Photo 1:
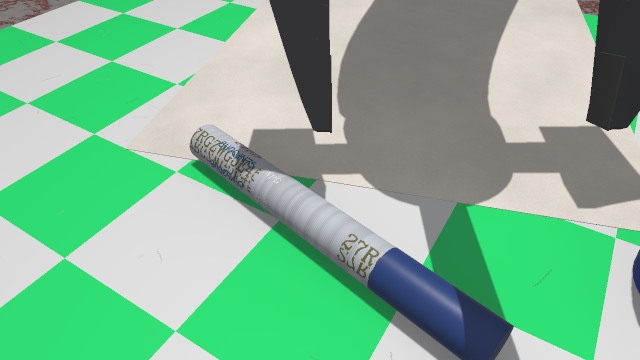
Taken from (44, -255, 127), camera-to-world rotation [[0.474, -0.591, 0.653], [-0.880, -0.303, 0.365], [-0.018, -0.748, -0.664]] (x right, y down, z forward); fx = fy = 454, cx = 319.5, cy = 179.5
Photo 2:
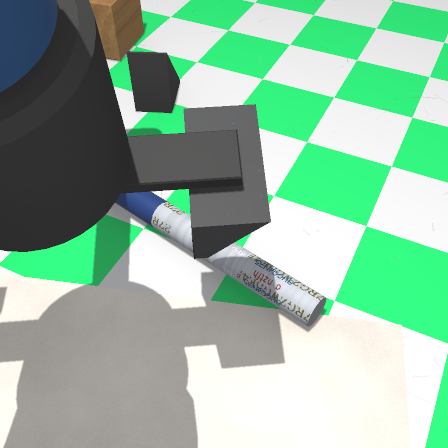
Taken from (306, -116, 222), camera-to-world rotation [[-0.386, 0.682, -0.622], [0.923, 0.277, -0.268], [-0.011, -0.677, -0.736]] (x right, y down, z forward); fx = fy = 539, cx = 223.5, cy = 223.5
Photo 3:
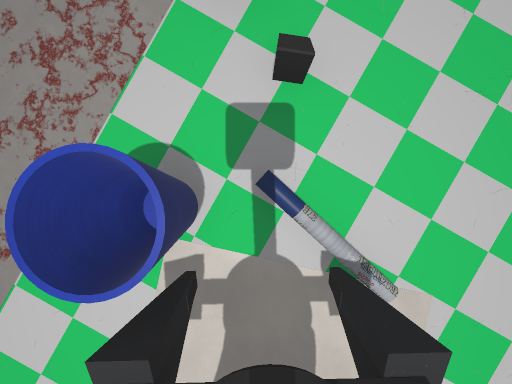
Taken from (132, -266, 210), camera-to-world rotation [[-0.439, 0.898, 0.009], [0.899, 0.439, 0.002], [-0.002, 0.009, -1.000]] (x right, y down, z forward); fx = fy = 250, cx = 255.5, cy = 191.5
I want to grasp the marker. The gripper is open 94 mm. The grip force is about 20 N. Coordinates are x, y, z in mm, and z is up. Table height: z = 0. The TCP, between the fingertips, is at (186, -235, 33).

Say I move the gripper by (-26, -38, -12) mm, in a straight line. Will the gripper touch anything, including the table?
Yes.
